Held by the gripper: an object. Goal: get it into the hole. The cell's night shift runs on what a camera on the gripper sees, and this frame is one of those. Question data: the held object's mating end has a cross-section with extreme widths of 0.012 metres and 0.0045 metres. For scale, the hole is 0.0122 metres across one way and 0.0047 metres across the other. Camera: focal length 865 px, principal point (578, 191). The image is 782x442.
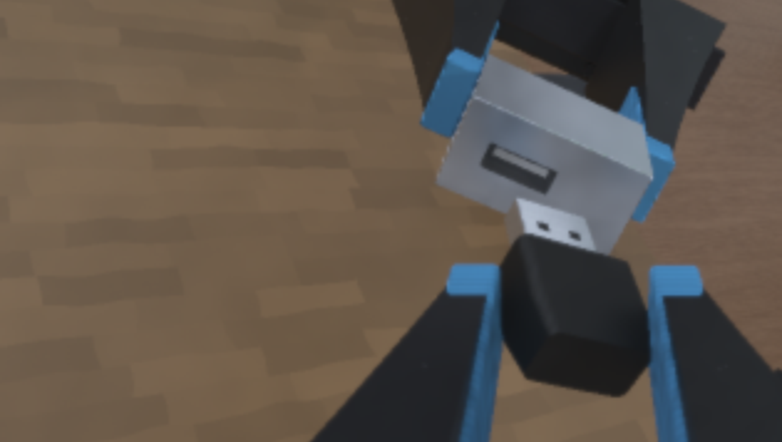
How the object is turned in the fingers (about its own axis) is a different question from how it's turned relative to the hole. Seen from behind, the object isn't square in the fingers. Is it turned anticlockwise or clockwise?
clockwise

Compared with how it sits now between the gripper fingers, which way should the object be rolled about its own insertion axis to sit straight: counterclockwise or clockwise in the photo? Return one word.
counterclockwise

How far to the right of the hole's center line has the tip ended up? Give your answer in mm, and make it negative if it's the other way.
5.0

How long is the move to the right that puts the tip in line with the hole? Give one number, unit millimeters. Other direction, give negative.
-5.0

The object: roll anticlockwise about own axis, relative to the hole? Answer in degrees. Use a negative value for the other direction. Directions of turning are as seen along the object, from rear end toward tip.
-2

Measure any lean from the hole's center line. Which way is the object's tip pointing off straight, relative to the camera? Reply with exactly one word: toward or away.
toward

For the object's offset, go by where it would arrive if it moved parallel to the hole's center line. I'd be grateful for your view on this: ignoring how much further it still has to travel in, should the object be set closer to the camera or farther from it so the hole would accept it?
closer

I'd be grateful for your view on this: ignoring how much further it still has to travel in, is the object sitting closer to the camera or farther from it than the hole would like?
farther

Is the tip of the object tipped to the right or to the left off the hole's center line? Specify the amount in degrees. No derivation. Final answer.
Left, 14°

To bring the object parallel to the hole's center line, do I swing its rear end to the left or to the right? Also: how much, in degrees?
Left, 14°

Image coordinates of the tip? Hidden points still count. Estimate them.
(544, 218)

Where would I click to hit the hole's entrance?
(518, 169)

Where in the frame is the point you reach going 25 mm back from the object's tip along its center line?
(581, 339)

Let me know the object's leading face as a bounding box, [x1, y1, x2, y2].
[502, 196, 585, 239]

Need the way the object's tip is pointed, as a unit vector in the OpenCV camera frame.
[-0.22, -0.60, 0.77]

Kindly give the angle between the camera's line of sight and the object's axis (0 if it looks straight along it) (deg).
40°

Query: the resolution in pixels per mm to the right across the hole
6.1

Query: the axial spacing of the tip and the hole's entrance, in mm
14.3 mm
